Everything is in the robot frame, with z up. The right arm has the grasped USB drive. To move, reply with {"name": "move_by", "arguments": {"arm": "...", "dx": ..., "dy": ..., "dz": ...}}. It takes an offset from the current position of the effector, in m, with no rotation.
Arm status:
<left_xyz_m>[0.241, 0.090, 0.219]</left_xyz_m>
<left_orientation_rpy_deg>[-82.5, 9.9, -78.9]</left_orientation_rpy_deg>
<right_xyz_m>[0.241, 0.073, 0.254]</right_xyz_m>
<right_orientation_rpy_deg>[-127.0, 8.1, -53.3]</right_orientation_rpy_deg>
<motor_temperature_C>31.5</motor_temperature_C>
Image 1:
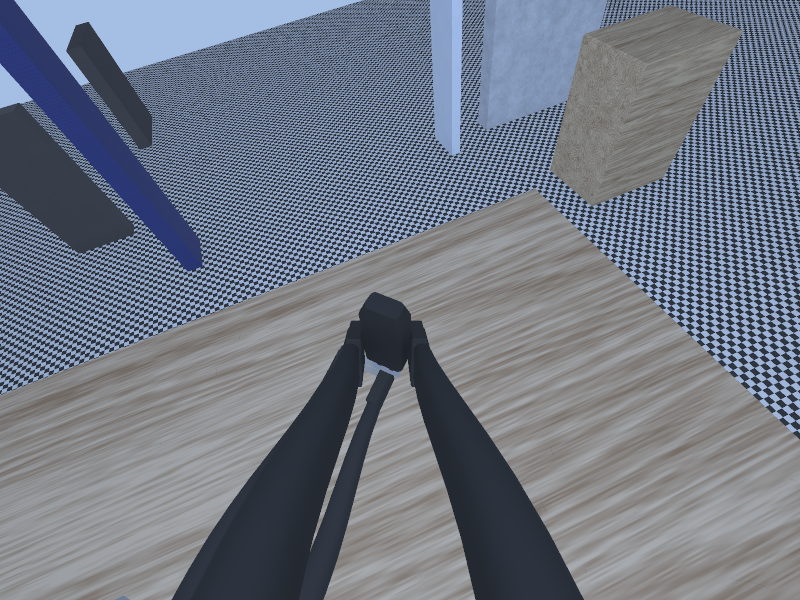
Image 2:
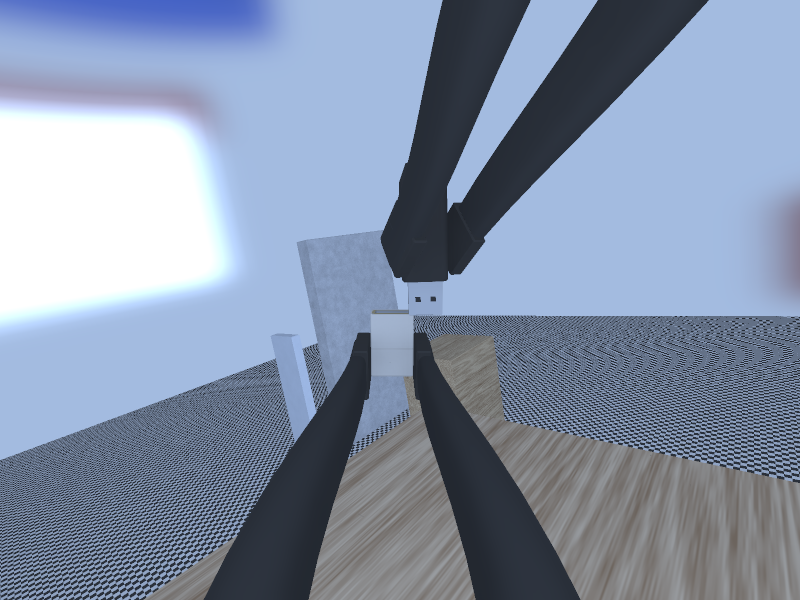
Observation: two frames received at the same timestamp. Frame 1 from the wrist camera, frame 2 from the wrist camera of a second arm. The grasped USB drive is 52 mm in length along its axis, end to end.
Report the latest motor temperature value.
31.5 C
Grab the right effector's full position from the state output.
[0.241, 0.073, 0.254]
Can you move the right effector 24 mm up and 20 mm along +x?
{"name": "move_by", "arguments": {"arm": "right", "dx": 0.020, "dy": 0.000, "dz": 0.024}}
